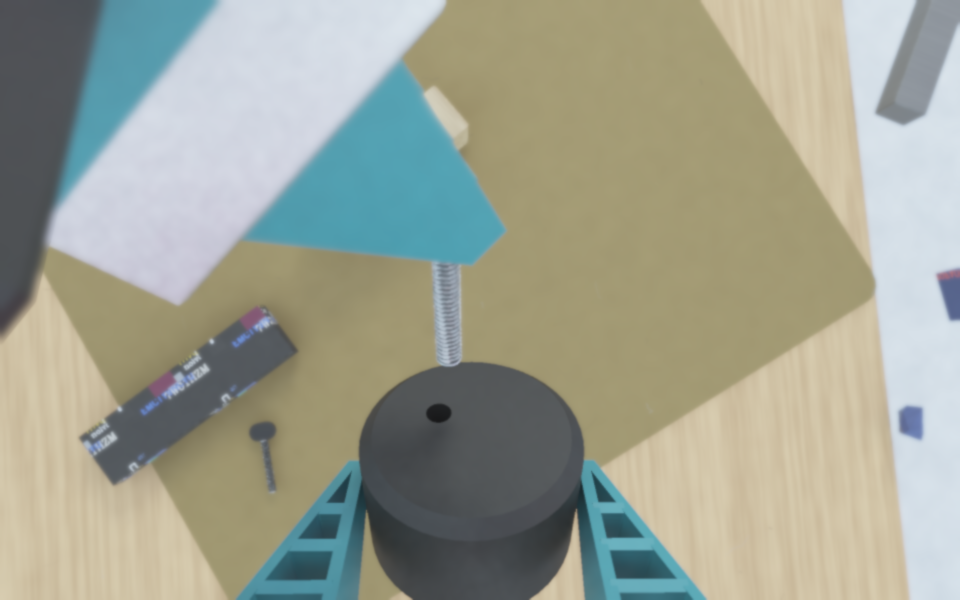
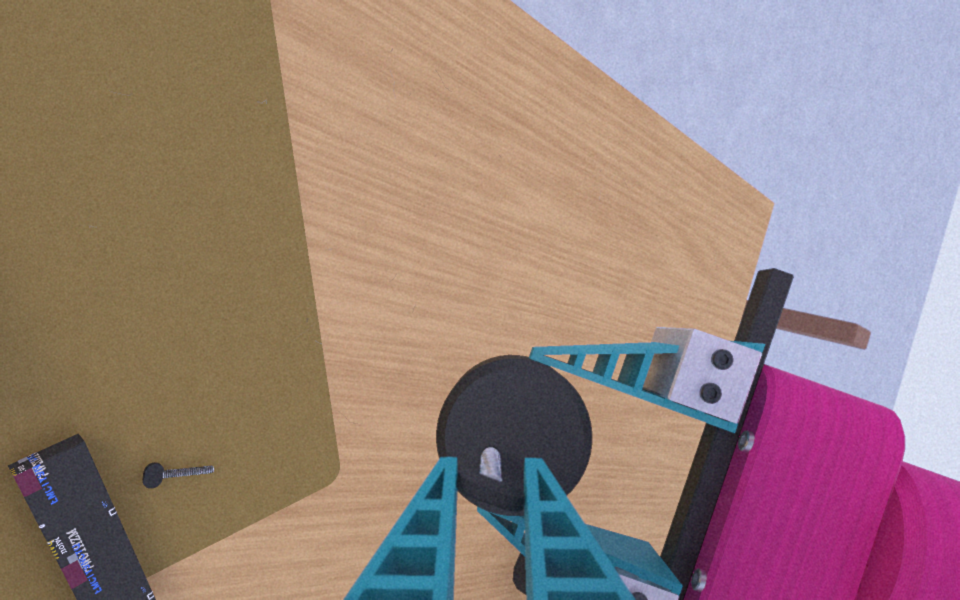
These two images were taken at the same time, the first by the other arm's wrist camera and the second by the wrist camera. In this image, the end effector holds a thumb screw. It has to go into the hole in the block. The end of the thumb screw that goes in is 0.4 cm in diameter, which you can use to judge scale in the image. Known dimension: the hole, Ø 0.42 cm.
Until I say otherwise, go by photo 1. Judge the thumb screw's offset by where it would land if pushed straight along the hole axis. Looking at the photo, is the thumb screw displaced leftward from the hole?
No
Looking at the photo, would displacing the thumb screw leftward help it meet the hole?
Yes
